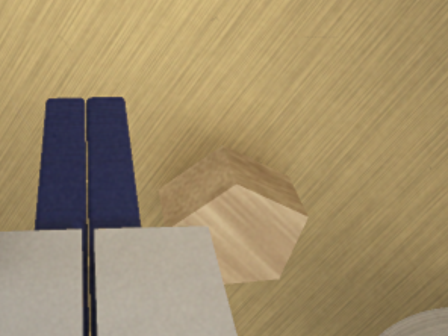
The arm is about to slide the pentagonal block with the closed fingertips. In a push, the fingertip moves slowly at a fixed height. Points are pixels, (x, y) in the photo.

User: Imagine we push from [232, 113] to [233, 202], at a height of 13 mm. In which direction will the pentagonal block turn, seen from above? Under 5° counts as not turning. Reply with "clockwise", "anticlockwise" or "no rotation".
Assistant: no rotation

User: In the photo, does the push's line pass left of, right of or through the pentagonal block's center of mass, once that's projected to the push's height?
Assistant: Through it

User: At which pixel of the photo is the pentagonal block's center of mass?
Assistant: [230, 219]
